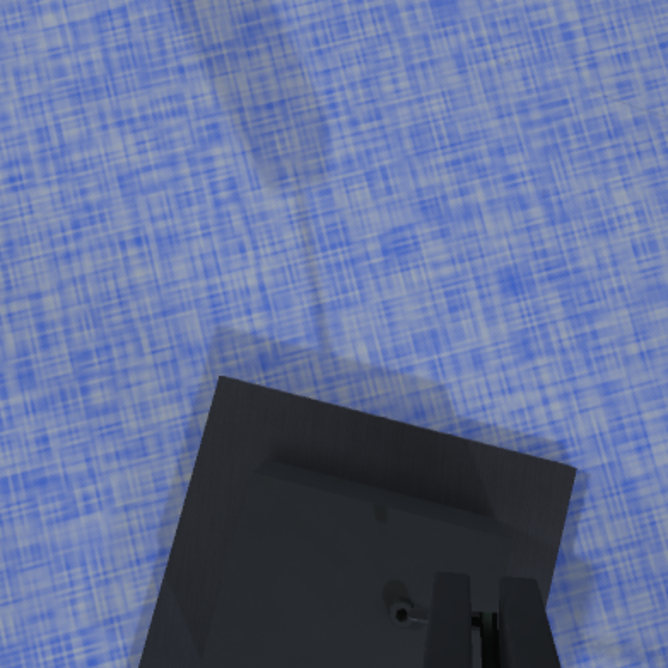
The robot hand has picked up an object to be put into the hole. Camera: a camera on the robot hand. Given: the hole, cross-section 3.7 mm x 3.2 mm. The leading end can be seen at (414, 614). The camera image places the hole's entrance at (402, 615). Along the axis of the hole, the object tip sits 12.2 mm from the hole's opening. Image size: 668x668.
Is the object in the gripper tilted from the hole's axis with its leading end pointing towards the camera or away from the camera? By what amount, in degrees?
15° away
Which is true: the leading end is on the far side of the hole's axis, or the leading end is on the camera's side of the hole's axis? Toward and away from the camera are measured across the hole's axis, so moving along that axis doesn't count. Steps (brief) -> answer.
Leading end at (414, 614), hole at (402, 615)
Gap along the axis ≈ 12.2 mm
Pushed straight in, it lands at (411, 598)
Its miss has a component of 14.7 px towards the camera
Scale that way ≈ 3.78 px/mm
Offset = 14.7 / 3.78 = 3.9 mm
=> camera's side
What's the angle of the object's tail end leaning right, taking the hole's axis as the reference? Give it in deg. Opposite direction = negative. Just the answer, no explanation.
14
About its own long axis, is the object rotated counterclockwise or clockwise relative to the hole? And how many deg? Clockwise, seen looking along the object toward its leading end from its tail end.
Hard to tell from this view: somewhere between 12° clockwise and 20° counterclockwise. A closer look or another angle would help.
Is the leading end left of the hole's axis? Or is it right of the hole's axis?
right
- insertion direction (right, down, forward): [-0.01, 0.10, 1.00]
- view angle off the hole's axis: 19°
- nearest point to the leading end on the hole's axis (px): (404, 631)
